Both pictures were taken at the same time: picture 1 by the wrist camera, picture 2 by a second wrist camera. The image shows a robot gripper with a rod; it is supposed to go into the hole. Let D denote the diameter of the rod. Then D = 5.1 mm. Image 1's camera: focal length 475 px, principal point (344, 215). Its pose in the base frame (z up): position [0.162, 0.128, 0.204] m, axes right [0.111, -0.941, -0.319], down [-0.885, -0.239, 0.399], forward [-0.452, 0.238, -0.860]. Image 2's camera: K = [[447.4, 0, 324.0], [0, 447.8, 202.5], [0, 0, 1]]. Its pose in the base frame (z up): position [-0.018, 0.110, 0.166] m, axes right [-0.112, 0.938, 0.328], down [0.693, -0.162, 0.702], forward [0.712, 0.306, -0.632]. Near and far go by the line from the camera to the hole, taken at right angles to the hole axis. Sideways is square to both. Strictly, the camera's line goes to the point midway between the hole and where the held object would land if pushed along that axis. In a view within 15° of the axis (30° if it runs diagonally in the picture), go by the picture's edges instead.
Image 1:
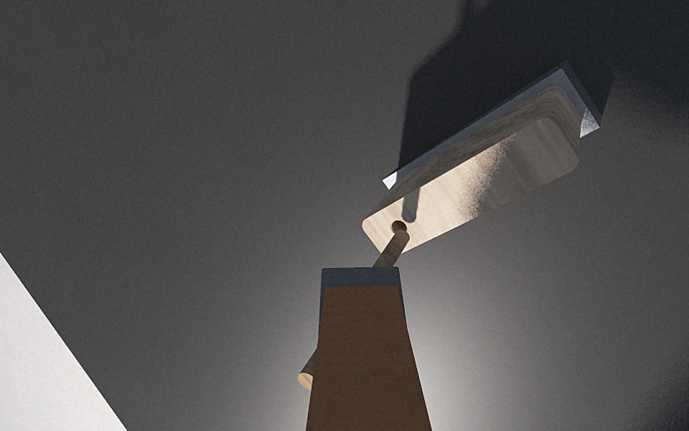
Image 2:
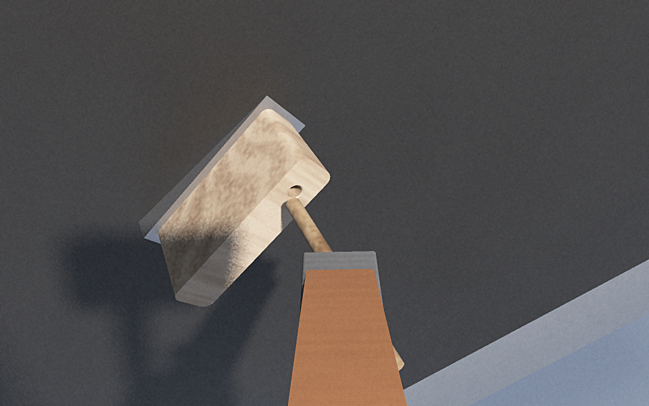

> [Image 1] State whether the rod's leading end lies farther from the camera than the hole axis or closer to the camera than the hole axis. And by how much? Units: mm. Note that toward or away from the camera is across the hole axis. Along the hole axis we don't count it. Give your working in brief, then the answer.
Image 1: tip at (402, 236), hole at (398, 227)
Image 2: tip at (292, 203), hole at (295, 192)
Let g be the gap along the axis, d the offset away from image 1's camera, and s the offset to the right in image 1
s ≈ 2.5 mm
In image 1 it looks 1.7 mm out along the axis: 0.58 g + 0.81 d - 0.01 s = 1.7
In image 2 it looks 2.8 mm out along the axis: 0.71 g - 0.49 d - 0.51 s = 2.8
Solving: g = 4.8 mm, d = -1.3 mm
So: closer, 1.3 mm

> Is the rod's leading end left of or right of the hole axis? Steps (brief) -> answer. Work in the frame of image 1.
Tip at (402, 236), hole at (398, 227)
Gap along the axis ≈ 4.8 mm
Pushed straight in, it lands at (407, 229)
Its miss has a component of 7.6 px right
Scale that way ≈ 3.03 px/mm
Offset = 7.6 / 3.03 = 2.5 mm
So: right
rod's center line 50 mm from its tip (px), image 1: (335, 339)
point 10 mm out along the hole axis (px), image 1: (388, 243)
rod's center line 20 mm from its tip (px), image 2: (317, 244)
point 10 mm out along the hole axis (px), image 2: (306, 210)
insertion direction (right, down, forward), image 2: [-0.43, -0.61, 0.67]
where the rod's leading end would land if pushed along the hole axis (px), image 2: (287, 195)

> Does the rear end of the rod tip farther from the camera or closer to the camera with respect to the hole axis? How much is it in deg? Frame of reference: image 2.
0°
